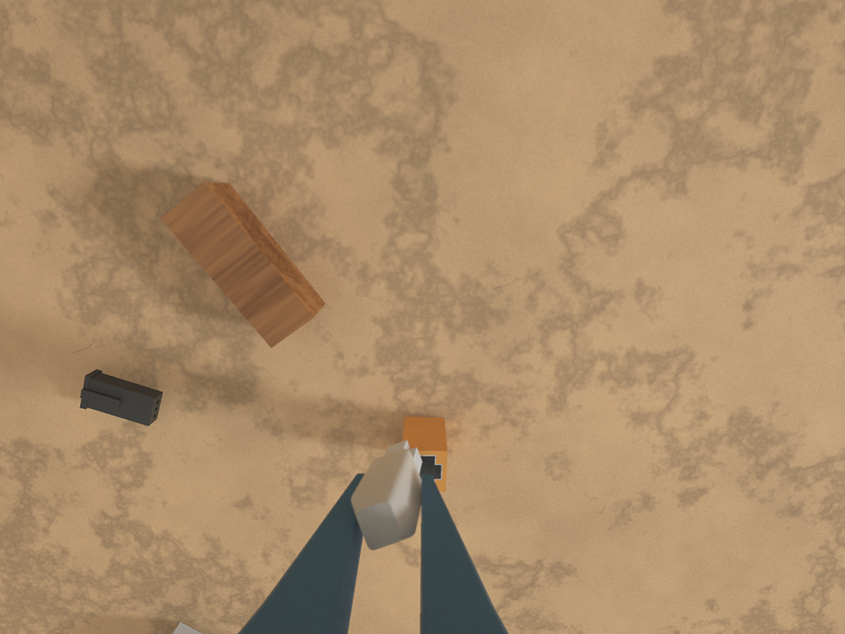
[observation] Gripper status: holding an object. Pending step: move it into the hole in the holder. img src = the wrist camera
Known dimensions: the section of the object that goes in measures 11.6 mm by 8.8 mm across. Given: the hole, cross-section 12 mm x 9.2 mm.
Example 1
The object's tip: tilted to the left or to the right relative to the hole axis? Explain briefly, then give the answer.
Tip at (403, 459)
30 mm back along its center line: (390, 496)
If it were straight, that would be at (399, 525)
The difference has a component of 9.9 px to the left
At about 3.82 px/mm, that's 9.9 / 3.82 = 2.6 mm
Its rear end leans asin(2.6 / 30) = 5° that way, so its tip points to the right
Final answer: Right
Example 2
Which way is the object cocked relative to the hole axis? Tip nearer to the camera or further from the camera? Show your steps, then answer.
Tip at (403, 459)
30 mm back along its center line: (390, 496)
If it were straight, that would be at (399, 525)
The difference has a component of 25.2 px nearer to the camera
At about 3.24 px/mm, that's 25.2 / 3.24 = 7.8 mm
Its rear end leans asin(7.8 / 30) = 15° that way, so its tip points further from the camera
Final answer: Further
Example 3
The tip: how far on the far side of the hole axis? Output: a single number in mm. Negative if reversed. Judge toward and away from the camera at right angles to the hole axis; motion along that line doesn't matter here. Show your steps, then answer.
Tip at (403, 459), hole at (424, 471)
Gap along the axis ≈ 2.7 mm
Pushed straight in, it lands at (404, 455)
Its miss has a component of 15.7 px nearer to the camera
Scale that way ≈ 2.62 px/mm
Offset = 15.7 / 2.62 = 6.0 mm
Final answer: -6.0
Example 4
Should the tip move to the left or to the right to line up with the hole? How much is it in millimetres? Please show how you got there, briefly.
Tip at (403, 459), hole at (424, 471)
Gap along the axis ≈ 2.7 mm
Pushed straight in, it lands at (404, 455)
Its miss has a component of 20.6 px to the left
Scale that way ≈ 2.99 px/mm
Offset = 20.6 / 2.99 = 6.9 mm
Final answer: 6.9 mm right
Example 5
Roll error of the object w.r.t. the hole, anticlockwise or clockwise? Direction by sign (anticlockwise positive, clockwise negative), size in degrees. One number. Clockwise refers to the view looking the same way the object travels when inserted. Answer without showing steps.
23
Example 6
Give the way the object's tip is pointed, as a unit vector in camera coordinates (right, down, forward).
[0.08, 0.00, 1.00]
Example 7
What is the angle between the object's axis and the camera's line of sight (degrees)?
19
